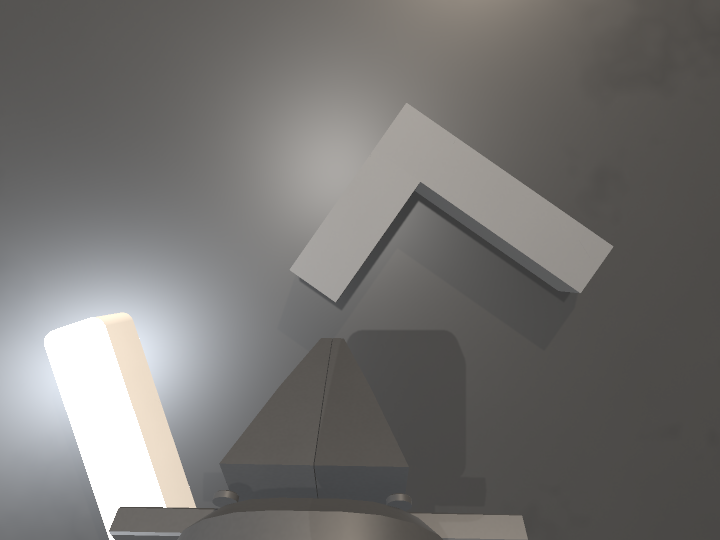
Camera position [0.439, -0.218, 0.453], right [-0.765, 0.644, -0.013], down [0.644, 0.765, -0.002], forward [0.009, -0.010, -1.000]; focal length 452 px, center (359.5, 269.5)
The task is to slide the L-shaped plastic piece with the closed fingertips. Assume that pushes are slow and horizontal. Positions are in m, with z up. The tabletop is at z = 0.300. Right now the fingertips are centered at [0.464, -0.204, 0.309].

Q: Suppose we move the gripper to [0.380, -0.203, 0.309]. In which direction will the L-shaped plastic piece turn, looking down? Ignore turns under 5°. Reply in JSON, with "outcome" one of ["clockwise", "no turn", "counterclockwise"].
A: {"outcome": "counterclockwise"}

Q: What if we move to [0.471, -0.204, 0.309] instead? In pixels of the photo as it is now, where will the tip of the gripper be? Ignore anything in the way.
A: [315, 369]

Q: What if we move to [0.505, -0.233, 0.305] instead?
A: [182, 365]
